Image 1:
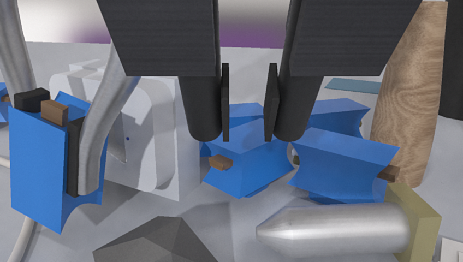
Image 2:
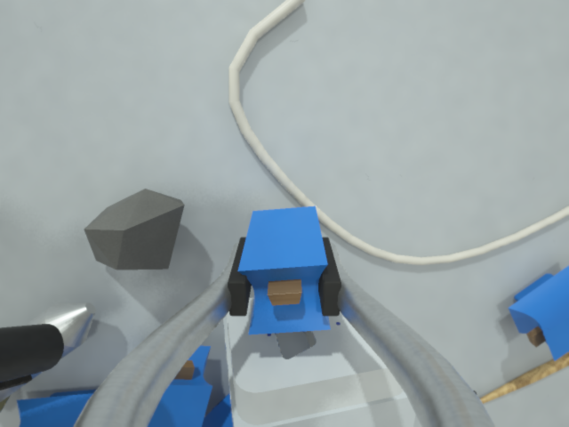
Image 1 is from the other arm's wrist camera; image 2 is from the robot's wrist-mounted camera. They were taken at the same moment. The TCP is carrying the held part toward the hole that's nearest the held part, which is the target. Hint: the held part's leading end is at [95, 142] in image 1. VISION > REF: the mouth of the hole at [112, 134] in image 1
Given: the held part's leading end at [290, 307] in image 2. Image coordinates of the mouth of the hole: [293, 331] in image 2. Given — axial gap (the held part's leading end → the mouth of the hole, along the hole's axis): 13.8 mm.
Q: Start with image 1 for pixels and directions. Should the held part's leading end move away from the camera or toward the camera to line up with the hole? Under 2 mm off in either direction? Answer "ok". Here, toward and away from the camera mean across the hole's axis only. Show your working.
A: Image 1: leading end at [95, 142], hole at [112, 134]
Image 2: leading end at [290, 307], hole at [293, 331]
Let g be the gap along the axis, d the offset away from image 1's camera, and s the offset downward in image 1
s ≈ 0.3 mm
In image 1 it looks 9.6 mm out along the axis: 0.76 g + 0.65 d = 9.6
In image 2 it looks -1.2 mm across the axis (right is positive): 0.74 d - 0.67 s = -1.2
Solving: g = 13.8 mm, d = -1.3 mm
Answer: ok

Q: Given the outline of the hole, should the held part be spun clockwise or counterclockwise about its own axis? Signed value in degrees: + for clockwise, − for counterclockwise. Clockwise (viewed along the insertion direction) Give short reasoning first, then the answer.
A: Across its leading end, its midline runs from [93, 166] to [97, 118]
Matched to the hole, that would run from [98, 167] to [91, 116]
So it's rolled about 14° clockwise
Answer: -14

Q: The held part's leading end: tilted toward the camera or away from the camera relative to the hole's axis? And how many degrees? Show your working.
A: Leading end at [95, 142]
30 mm back along its center line: [49, 166]
If it were straight, that would be at [45, 164]
The difference has a component of 2.9 px toward the camera
At about 1.25 px/mm, that's 2.9 / 1.25 = 2.3 mm
Its rear end leans asin(2.3 / 30) = 4° that way, so its leading end points away from the camera
Answer: Away, 4°

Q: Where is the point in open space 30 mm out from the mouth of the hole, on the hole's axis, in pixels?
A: [67, 154]

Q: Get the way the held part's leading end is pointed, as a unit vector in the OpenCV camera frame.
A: [0.38, -0.32, 0.86]

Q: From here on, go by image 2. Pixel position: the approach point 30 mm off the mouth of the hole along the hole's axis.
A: [293, 275]

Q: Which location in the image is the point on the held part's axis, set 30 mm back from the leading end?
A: [285, 249]

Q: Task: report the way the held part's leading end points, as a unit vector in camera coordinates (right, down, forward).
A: [0.09, 0.92, 0.38]

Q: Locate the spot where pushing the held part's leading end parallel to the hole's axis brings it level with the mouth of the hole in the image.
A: [290, 331]

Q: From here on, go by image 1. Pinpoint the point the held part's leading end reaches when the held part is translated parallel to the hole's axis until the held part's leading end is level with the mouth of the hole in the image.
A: [114, 134]
